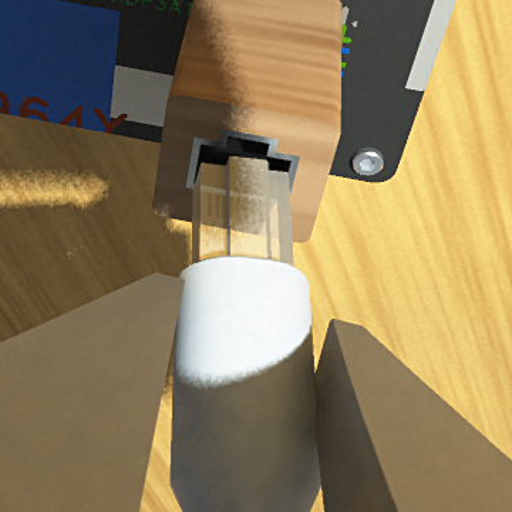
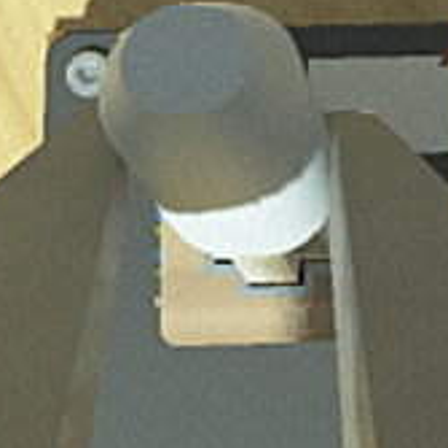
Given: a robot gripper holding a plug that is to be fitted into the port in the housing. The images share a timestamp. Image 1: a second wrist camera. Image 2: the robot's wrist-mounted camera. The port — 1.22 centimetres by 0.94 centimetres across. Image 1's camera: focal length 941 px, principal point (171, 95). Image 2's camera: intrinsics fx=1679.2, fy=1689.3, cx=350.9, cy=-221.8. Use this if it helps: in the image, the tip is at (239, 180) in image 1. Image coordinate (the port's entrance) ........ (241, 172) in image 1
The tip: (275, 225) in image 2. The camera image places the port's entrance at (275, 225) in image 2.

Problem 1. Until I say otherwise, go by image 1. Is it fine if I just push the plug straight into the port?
Not yet. Tilt the plug's tail end 7.5 deg to the left and 14.3 deg nearer to the camera, pivoting on its tip. Twist it 3.0 deg anticlockwise, as seen from its tail end. Then guide it straight in.
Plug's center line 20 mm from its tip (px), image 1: (242, 320)
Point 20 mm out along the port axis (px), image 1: (226, 283)
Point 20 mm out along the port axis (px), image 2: (273, 216)
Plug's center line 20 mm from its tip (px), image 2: (241, 161)
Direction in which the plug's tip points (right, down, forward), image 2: [0.11, 0.50, 0.86]
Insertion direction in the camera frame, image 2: [-0.04, 0.29, 0.96]
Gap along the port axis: 1.7 mm
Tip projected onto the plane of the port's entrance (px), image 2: (276, 225)
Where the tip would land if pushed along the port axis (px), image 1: (241, 171)
